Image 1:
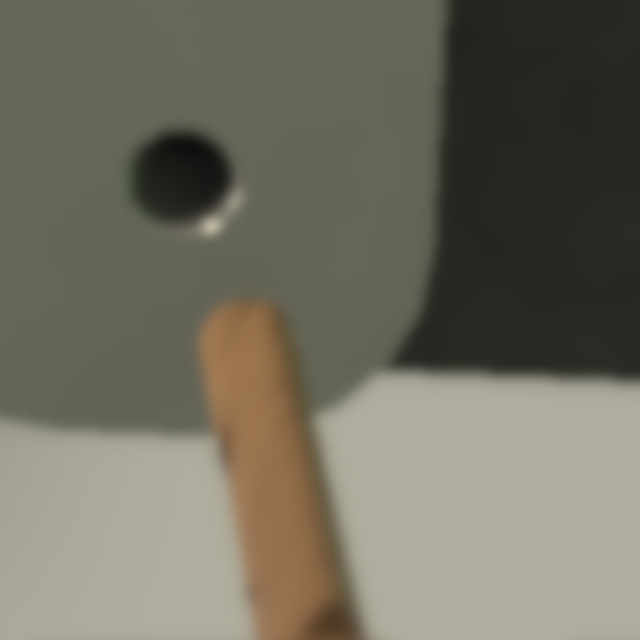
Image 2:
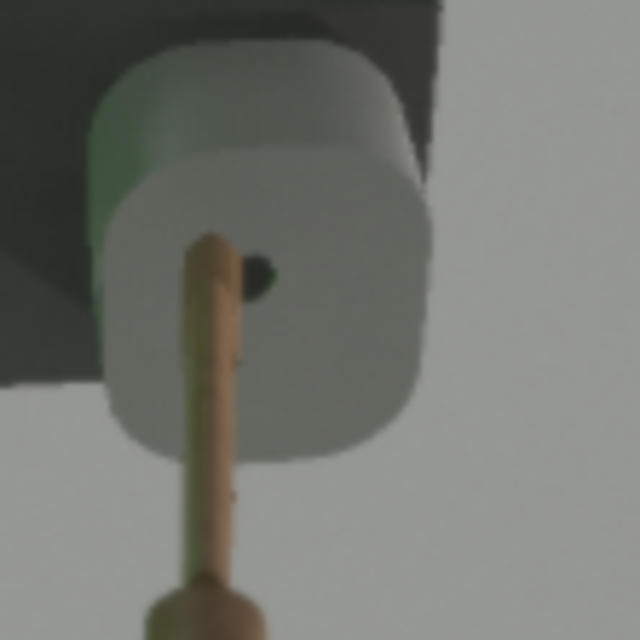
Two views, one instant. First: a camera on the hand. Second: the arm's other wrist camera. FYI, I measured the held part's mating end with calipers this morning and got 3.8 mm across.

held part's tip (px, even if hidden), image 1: (244, 326)
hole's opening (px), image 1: (182, 182)
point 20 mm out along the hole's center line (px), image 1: (153, 362)
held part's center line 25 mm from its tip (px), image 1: (296, 576)
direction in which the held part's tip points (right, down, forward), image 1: [0.00, -0.37, 0.93]
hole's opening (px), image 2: (244, 278)
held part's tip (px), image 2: (211, 243)
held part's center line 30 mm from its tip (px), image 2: (206, 535)
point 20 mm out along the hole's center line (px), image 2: (278, 457)
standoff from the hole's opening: 3 mm
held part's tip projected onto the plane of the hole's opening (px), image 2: (207, 221)
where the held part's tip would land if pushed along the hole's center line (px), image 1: (246, 303)
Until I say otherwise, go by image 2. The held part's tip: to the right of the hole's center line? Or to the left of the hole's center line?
left
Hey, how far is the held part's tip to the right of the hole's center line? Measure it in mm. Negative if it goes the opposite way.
-2
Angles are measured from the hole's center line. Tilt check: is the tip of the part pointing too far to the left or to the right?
right
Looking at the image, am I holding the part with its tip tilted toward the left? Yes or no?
No
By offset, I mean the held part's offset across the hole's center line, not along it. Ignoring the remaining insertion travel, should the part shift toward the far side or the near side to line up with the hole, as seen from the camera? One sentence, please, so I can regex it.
It should shift toward the far side.
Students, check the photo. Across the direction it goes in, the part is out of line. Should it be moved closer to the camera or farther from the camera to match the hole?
Farther
